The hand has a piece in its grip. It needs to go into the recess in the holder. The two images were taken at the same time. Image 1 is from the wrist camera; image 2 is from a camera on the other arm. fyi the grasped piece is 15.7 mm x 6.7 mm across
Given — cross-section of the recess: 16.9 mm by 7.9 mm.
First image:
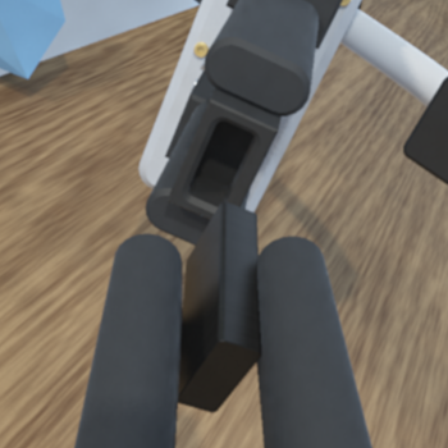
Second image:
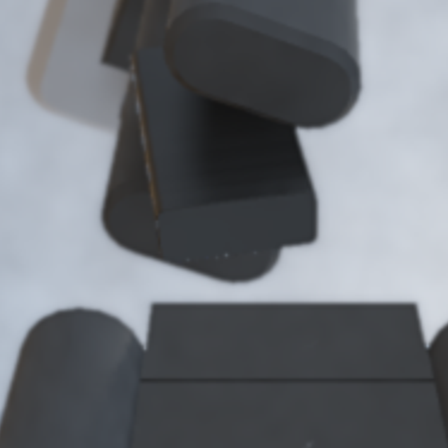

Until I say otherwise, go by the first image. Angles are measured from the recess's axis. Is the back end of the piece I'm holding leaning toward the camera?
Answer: No.

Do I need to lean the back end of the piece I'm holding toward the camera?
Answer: Yes.

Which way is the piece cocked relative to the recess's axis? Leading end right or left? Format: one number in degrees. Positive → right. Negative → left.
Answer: -10

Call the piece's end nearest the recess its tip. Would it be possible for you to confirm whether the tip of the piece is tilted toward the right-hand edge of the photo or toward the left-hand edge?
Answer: It is tilted toward the left-hand edge.

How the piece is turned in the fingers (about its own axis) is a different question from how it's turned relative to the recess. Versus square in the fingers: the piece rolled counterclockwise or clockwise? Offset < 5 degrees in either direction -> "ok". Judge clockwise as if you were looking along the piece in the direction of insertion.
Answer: Clockwise

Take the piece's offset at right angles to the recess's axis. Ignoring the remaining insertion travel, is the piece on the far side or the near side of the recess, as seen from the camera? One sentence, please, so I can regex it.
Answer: It is on the far side.

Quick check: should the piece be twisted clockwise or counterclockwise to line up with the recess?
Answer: counterclockwise

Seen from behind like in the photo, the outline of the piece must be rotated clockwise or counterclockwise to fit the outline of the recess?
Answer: counterclockwise

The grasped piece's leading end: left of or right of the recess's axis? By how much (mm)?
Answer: 4 mm right

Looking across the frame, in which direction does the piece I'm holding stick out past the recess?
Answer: To the right.

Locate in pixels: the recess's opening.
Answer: (220, 167)

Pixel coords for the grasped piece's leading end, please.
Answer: (220, 239)

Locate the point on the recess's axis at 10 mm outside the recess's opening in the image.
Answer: (212, 190)

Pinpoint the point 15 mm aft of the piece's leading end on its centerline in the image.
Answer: (219, 303)

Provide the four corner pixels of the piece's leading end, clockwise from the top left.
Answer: (222, 199), (259, 213), (218, 275), (184, 263)

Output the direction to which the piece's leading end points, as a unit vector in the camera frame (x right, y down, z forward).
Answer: [0.03, -0.69, 0.73]

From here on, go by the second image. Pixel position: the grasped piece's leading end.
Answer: (238, 228)

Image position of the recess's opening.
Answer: (282, 366)

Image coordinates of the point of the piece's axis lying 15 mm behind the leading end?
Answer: (218, 141)

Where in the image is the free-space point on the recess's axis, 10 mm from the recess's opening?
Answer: (280, 309)

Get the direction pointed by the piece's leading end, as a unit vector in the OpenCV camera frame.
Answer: [0.15, 0.67, -0.73]

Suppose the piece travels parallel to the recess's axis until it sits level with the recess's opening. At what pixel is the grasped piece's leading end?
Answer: (237, 322)

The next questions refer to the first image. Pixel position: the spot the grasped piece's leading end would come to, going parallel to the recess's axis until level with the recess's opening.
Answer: (233, 194)
